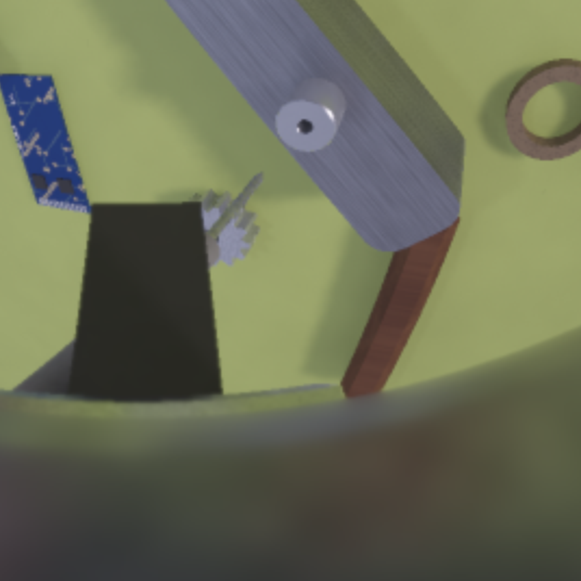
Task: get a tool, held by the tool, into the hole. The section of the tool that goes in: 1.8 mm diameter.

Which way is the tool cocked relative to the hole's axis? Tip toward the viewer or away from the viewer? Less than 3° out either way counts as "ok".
away
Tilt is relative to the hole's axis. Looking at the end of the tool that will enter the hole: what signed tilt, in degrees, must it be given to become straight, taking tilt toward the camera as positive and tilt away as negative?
8°
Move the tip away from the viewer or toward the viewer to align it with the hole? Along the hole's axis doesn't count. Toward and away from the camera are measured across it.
away
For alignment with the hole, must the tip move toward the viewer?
no
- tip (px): (263, 172)
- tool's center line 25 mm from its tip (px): (207, 239)
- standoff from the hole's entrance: 31.8 mm
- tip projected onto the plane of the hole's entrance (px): (308, 95)
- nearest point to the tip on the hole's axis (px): (259, 207)
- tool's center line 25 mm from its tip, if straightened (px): (206, 258)
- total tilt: 9°
